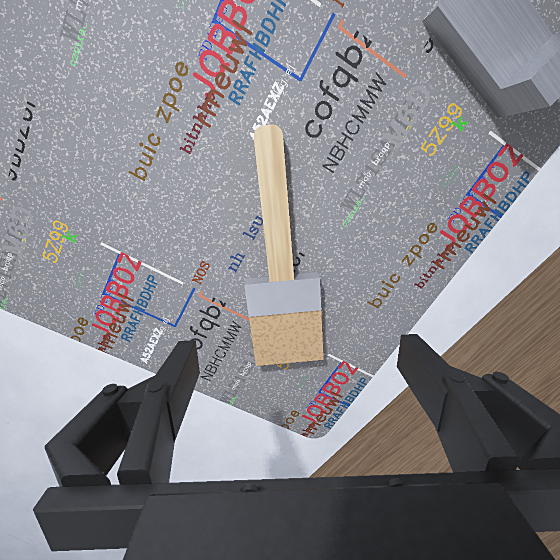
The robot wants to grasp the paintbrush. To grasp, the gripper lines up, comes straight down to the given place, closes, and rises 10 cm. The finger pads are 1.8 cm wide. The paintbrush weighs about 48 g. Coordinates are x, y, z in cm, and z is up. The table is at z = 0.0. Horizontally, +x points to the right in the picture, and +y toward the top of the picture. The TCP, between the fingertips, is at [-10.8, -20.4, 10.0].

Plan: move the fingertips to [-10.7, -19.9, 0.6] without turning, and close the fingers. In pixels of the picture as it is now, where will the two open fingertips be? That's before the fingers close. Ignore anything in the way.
[227, 277] and [350, 274]

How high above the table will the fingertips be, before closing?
0.6 cm

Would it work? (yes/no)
yes

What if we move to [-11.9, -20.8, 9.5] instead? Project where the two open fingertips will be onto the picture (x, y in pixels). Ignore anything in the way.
[176, 361] and [370, 355]

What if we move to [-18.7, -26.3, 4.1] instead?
[111, 381] and [243, 377]

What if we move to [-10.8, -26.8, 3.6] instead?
[226, 381] and [352, 377]

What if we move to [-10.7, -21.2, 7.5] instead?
[211, 342] and [380, 338]
